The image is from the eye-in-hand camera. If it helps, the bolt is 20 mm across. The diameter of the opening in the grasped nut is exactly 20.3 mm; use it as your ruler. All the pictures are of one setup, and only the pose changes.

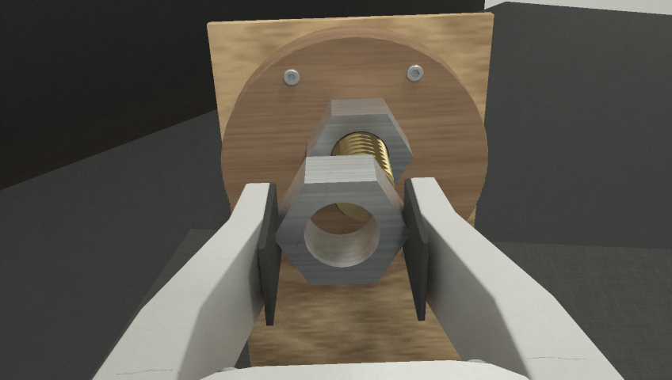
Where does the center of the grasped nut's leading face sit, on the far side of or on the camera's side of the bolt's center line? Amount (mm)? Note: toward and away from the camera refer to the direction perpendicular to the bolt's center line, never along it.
Camera's side, 0.9 mm
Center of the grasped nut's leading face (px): (340, 205)
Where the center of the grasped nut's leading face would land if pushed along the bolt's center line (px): (340, 194)
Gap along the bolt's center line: 7.0 mm

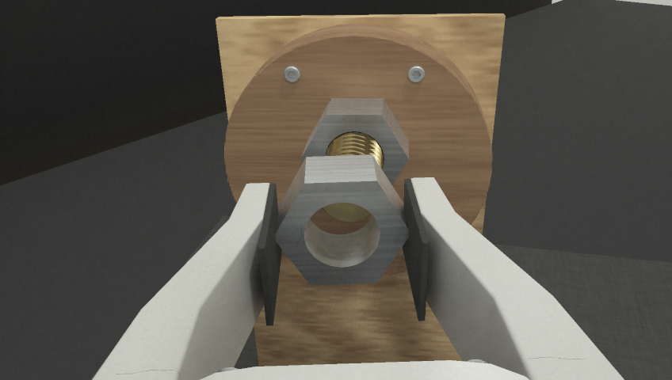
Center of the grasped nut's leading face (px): (340, 205)
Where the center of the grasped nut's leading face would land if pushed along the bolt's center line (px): (342, 194)
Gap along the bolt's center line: 6.3 mm

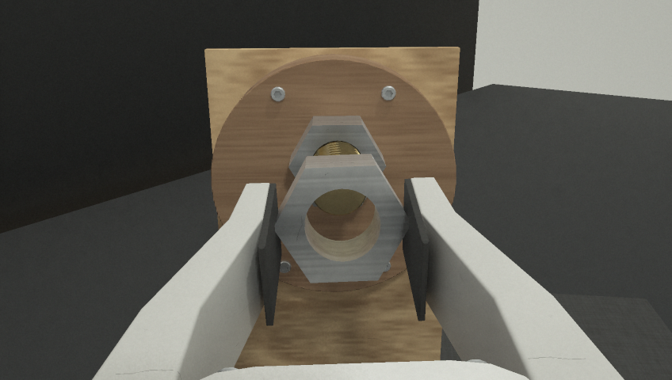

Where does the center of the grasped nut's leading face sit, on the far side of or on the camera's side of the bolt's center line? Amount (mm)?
Camera's side, 2.5 mm
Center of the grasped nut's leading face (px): (340, 208)
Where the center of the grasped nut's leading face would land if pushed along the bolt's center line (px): (338, 182)
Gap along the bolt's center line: 24.1 mm

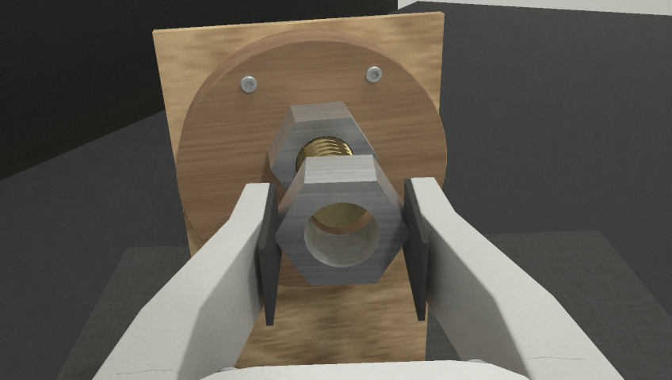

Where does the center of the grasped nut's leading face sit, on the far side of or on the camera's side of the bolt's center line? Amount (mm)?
0.0 mm
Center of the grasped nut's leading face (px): (340, 205)
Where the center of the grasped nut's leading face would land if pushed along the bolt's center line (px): (338, 200)
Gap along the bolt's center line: 2.9 mm

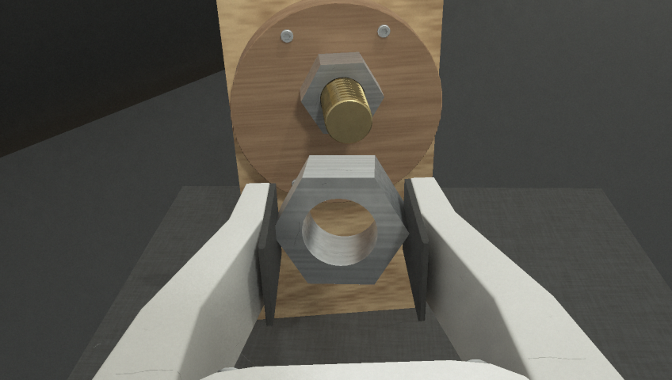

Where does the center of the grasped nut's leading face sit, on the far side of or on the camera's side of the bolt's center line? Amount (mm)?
Camera's side, 4.8 mm
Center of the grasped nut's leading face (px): (343, 205)
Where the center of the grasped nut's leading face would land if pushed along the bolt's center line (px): (326, 116)
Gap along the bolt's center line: 69.9 mm
